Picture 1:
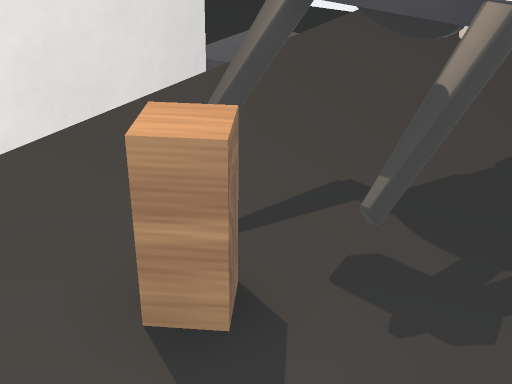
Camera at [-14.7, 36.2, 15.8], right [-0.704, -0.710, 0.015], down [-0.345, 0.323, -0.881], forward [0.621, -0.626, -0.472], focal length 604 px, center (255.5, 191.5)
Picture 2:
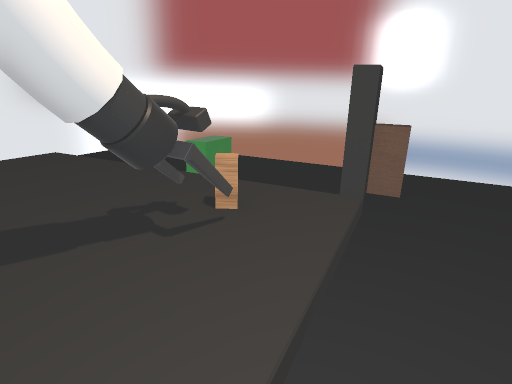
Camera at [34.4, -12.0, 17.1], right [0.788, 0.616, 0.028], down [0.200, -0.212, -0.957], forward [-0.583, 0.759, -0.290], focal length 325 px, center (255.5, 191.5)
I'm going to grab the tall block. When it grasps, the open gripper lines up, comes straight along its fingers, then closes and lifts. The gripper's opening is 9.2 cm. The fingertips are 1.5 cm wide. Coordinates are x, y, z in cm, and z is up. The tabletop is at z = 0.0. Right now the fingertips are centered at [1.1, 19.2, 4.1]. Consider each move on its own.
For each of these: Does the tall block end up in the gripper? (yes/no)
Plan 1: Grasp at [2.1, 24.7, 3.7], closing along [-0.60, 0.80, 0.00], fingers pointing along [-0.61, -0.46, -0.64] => yes
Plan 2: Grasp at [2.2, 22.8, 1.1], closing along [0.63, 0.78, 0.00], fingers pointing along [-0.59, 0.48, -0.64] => yes
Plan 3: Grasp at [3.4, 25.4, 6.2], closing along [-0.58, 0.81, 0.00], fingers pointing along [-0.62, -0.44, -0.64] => no
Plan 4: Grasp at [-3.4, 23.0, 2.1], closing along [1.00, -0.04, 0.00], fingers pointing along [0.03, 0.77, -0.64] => no
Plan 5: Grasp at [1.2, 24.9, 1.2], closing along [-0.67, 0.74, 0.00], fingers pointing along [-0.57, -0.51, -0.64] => yes
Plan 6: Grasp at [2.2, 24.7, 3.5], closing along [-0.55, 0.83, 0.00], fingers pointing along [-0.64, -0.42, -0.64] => yes
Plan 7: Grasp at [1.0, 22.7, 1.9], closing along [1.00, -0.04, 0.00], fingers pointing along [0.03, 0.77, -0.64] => no
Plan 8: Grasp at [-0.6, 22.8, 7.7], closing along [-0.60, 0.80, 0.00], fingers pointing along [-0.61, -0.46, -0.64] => yes
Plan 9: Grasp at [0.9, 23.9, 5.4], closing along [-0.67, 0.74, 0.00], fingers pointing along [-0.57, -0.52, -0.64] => yes
